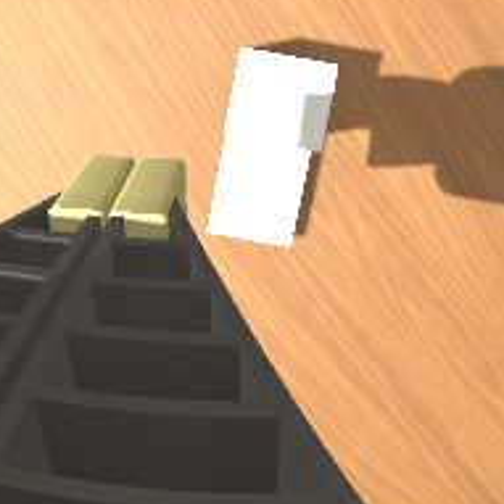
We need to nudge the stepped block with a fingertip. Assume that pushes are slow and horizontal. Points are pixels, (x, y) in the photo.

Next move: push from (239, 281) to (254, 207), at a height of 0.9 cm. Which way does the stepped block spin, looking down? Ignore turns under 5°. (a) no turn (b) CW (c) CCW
a
